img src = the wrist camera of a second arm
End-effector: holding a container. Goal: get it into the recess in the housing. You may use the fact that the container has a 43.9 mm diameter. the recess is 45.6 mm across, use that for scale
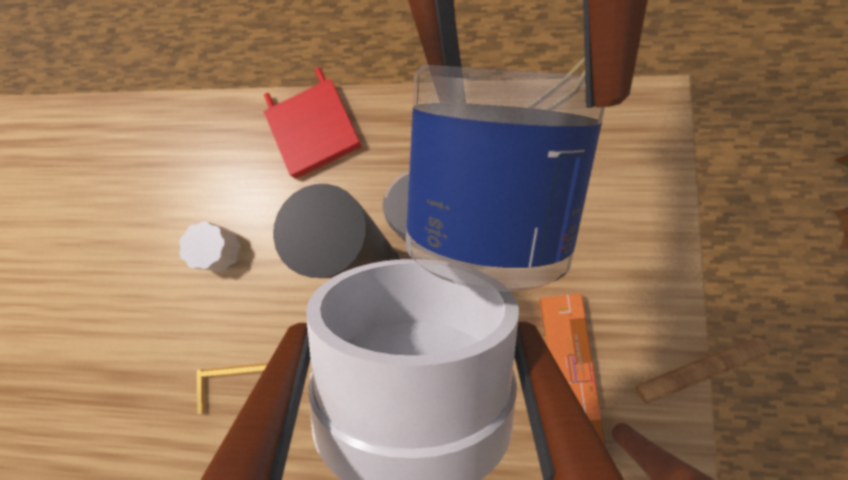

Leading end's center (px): [485, 255]
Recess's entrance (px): [413, 300]
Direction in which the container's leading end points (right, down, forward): [-0.06, 0.92, 0.38]
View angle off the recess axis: 61°
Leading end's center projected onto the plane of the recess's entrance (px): [484, 279]
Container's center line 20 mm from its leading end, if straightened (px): [490, 183]
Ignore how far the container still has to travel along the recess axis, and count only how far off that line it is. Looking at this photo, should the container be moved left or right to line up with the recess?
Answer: It should be moved left.
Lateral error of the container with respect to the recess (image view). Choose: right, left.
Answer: Right
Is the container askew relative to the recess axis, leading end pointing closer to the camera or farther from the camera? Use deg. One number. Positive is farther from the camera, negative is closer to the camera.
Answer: +1
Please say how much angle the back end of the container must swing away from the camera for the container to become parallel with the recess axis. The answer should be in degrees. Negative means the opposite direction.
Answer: +1
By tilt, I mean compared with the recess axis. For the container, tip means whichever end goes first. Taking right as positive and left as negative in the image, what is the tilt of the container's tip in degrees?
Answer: -3°
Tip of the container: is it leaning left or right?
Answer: Left.
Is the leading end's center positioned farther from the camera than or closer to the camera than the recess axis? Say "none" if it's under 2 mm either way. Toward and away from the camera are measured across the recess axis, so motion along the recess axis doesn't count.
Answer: Farther
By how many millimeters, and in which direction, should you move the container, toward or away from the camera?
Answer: 13.6 mm toward the camera
